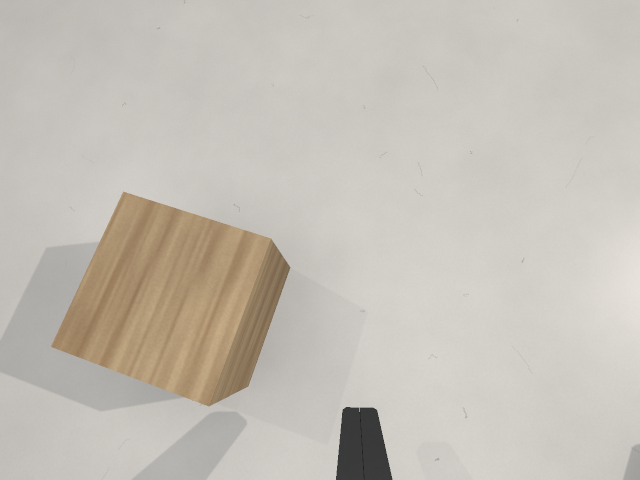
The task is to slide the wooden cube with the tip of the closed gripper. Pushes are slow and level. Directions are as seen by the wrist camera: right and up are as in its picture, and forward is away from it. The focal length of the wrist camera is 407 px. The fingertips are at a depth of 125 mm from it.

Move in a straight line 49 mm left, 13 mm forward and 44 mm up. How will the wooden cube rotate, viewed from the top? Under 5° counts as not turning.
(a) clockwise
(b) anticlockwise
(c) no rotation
b

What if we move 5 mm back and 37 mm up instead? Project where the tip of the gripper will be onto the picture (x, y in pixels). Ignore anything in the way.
[361, 294]

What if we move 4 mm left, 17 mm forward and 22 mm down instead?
[343, 457]

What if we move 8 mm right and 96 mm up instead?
[386, 101]
